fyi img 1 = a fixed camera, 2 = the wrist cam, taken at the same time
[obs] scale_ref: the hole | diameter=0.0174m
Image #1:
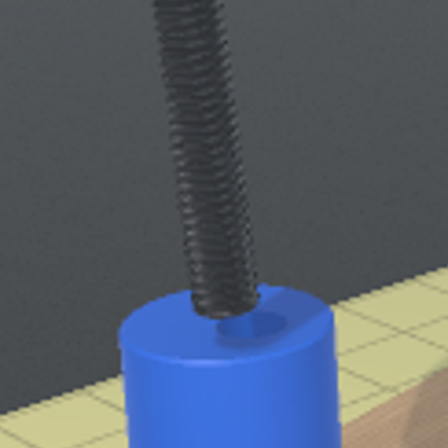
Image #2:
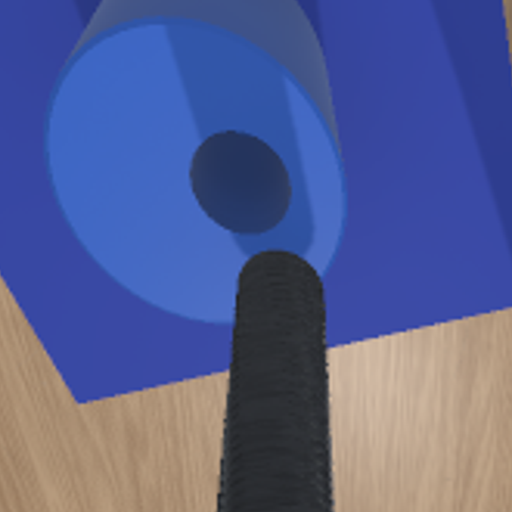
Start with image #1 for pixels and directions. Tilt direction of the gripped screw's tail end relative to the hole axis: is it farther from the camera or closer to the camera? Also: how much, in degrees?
1 degree closer
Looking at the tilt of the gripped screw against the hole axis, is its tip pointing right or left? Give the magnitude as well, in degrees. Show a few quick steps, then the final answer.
Tip at (226, 306)
50 mm back along its center line: (199, 98)
If it were straight, that would be at (211, 96)
The difference has a component of 12.0 px left
At about 4.53 px/mm, that's 12.0 / 4.53 = 2.6 mm
Its tail end leans asin(2.6 / 50) = 3° that way, so its tip points right
=> 3 degrees right
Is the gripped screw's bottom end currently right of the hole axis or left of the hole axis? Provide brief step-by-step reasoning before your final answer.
Tip at (226, 306), hole at (251, 324)
Gap along the axis ≈ 10.4 mm
Pushed straight in, it lands at (229, 348)
Its miss has a component of 24.2 px left
Scale that way ≈ 4.32 px/mm
Offset = 24.2 / 4.32 = 5.6 mm
=> Left
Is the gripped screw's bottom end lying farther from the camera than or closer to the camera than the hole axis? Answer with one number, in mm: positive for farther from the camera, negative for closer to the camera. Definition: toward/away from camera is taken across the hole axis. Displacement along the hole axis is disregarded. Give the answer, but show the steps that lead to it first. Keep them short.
Image #1: tip at (226, 306), hole at (251, 324)
Image #2: tip at (281, 290), hole at (241, 184)
Let g be the gap along the axis, d the offset away from image #1's camera, and s the offset to the right in image #1
s ≈ -5.6 mm
In image #1 it looks 4.5 mm out along the axis: 0.93 g + 0.36 d = 4.5
In image #2 it looks 8.0 mm across the axis (right is positive): -0.79 d + 0.62 s = 8.0
Solving: g = 10.5 mm, d = -14.5 mm
=> -14.5
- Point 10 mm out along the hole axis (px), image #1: (249, 284)
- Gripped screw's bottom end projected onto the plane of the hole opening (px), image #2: (281, 267)
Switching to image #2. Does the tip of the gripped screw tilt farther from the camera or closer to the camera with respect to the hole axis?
Closer
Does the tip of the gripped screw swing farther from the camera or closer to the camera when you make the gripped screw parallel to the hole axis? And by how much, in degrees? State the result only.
3 degrees farther
